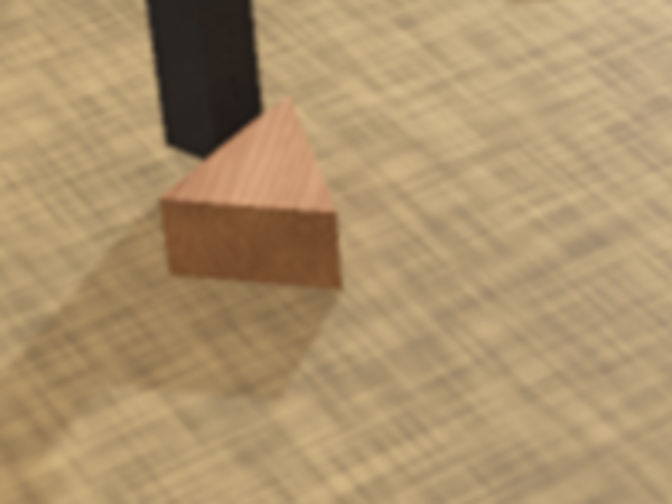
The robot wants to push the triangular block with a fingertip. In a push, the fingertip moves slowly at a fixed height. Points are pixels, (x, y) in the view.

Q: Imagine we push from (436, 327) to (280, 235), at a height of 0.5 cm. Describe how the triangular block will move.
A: It slides along with almost no turn.

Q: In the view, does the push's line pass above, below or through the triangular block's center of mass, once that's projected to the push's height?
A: Through it

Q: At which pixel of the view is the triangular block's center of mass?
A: (265, 205)
